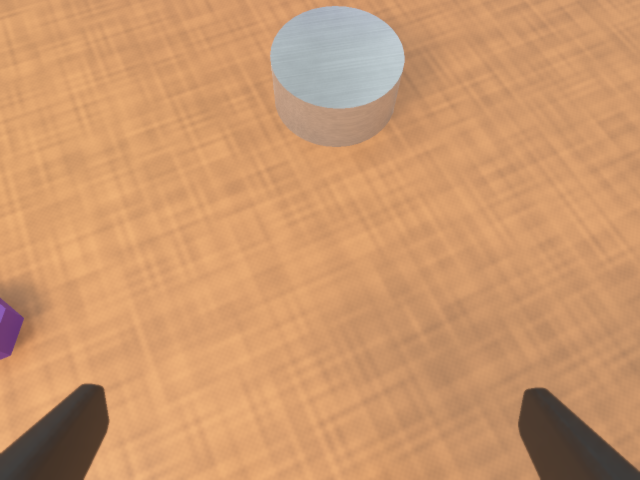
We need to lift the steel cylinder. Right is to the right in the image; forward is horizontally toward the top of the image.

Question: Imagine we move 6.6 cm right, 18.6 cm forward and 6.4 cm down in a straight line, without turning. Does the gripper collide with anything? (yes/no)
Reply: yes
